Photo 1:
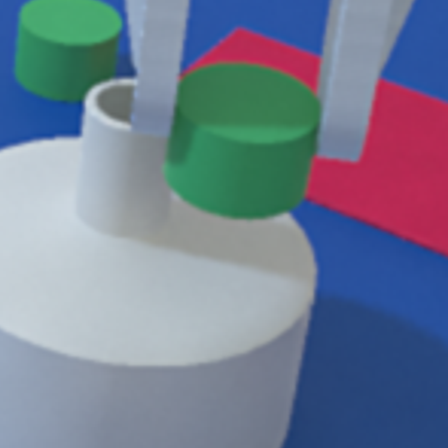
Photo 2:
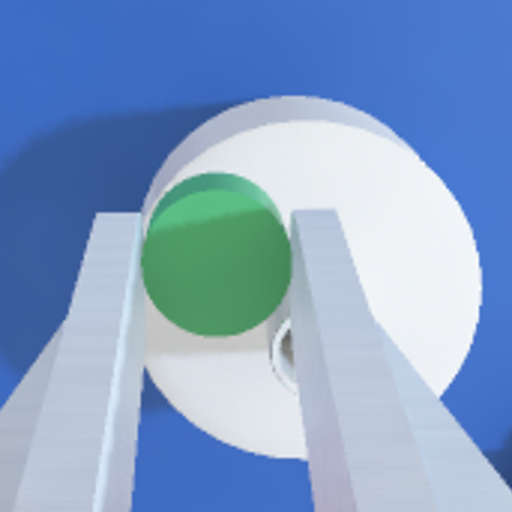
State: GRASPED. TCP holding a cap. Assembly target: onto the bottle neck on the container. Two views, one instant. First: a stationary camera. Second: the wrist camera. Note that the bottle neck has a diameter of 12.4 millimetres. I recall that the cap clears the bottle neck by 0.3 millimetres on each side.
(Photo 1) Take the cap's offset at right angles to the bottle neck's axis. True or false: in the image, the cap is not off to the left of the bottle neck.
True

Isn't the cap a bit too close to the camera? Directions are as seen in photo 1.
Yes
